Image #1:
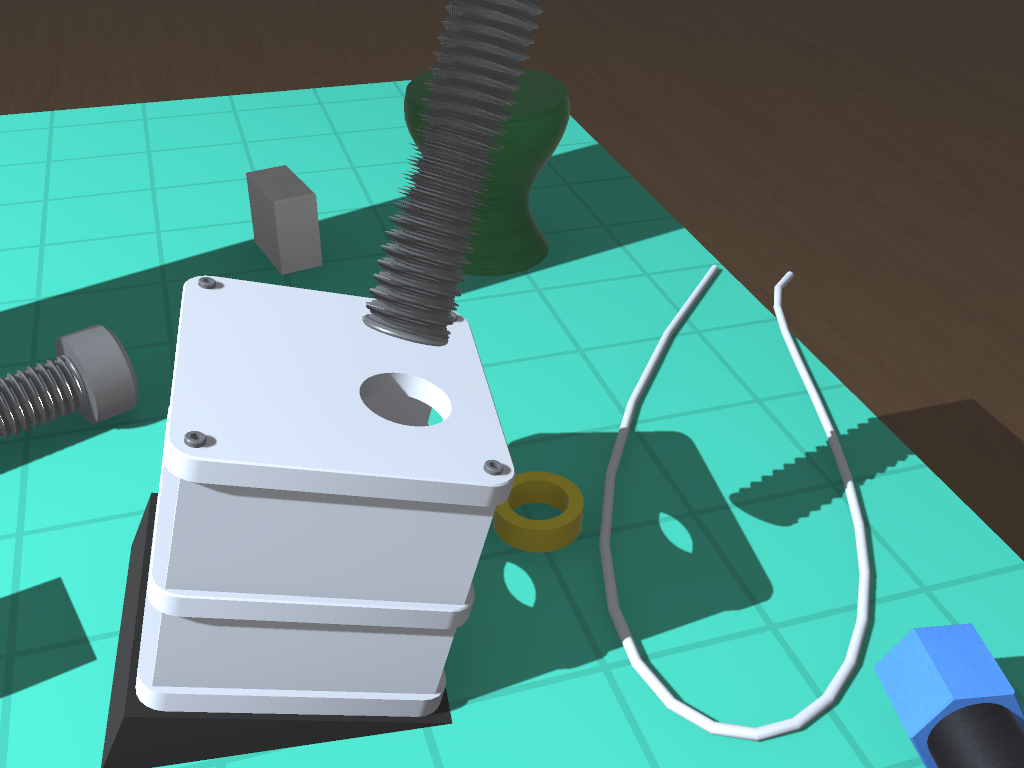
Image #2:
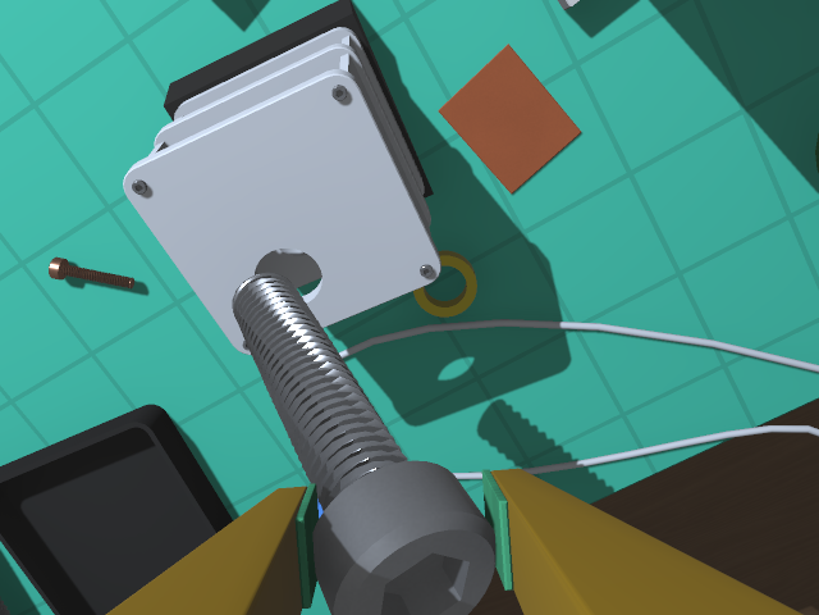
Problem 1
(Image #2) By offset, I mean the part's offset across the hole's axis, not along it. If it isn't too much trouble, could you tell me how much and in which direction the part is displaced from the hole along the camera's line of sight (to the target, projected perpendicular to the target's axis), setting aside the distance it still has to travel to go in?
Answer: 1.5 mm toward the camera
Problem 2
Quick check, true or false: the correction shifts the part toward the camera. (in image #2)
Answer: False
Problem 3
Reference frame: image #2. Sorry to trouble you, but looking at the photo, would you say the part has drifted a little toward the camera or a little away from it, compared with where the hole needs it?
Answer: toward
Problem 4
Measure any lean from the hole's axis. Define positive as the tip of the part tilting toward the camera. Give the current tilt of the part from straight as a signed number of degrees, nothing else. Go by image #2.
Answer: -7
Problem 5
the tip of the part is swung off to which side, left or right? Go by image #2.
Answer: left
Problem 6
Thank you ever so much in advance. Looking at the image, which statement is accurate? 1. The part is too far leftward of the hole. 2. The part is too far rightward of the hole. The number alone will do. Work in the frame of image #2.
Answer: 1
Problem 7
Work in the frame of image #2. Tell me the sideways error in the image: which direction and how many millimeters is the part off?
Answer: Left, 5.7 mm
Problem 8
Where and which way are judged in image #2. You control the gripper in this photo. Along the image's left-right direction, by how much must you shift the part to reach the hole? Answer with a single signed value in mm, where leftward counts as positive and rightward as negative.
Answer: -5.7 mm
